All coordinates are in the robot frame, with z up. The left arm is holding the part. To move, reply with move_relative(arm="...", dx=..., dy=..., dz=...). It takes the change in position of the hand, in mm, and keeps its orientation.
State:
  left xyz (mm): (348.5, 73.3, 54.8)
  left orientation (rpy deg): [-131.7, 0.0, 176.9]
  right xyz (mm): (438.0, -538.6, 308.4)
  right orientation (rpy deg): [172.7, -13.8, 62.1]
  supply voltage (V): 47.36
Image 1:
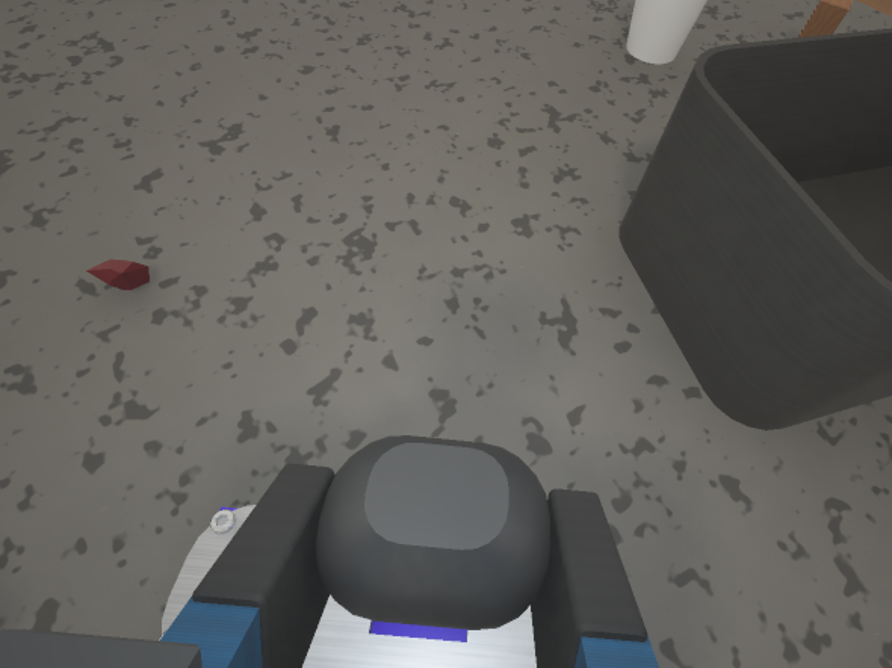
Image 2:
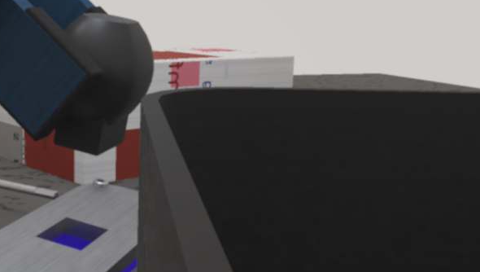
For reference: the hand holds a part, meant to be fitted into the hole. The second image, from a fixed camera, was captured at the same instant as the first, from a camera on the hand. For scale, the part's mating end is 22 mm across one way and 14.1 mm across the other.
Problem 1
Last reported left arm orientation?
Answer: [-131.7, 0.0, 176.9]

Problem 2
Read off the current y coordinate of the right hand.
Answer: -538.6 mm

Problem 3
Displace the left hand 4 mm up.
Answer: move_relative(arm="left", dx=0.0, dy=0.0, dz=4.0)
